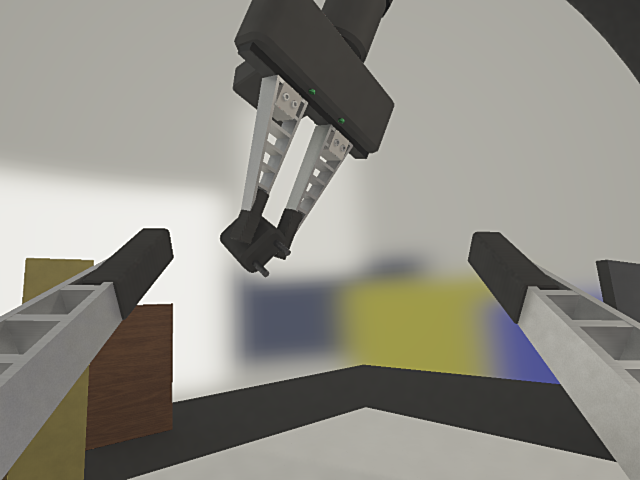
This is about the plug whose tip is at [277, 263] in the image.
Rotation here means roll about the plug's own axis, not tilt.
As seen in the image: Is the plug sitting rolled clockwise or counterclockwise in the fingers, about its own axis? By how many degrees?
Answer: Clockwise, 17.8°
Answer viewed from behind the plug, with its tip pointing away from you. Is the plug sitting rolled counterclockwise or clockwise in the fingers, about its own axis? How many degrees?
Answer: Counterclockwise, 17.8°
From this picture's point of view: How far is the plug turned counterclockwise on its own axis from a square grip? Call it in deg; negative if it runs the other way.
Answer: -17.8
